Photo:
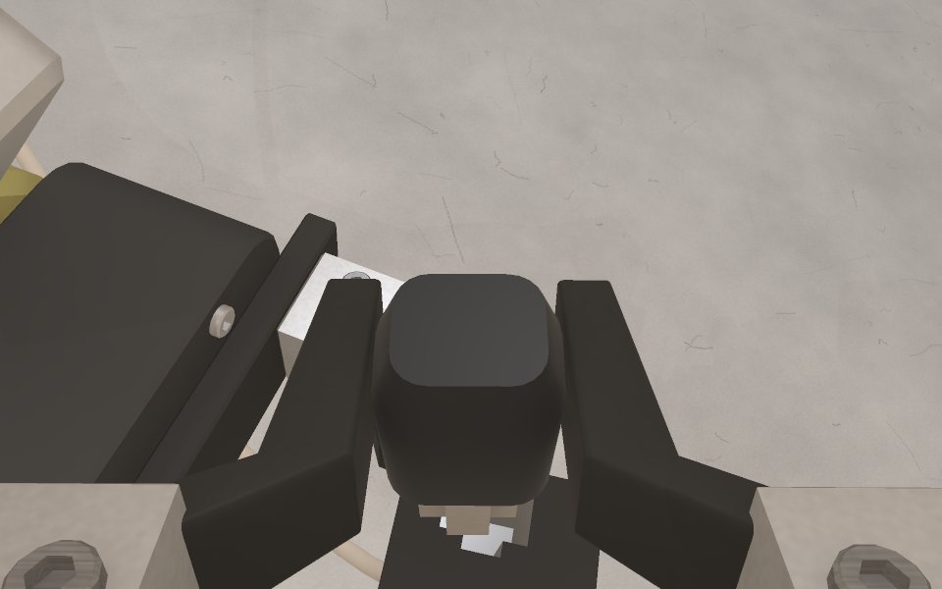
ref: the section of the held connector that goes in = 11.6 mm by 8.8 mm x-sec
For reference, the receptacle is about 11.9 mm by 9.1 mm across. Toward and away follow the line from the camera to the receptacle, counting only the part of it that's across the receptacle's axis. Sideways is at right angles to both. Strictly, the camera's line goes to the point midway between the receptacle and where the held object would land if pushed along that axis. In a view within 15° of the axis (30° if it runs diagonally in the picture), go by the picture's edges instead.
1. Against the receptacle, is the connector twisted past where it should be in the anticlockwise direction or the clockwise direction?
anticlockwise
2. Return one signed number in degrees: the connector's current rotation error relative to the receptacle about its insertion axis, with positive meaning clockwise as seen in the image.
-10
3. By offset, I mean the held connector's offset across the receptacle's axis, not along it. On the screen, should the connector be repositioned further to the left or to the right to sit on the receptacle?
It should be repositioned further to the right.
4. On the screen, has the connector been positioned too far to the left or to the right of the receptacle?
It has been positioned too far to the left.
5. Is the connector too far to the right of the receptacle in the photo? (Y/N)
N
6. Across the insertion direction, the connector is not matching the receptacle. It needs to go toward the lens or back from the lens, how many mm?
Back from the lens, 2 mm.
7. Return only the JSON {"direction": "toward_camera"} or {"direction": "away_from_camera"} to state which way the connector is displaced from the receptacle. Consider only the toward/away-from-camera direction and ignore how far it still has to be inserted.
{"direction": "toward_camera"}
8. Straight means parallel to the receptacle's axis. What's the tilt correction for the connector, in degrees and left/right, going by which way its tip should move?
8° left
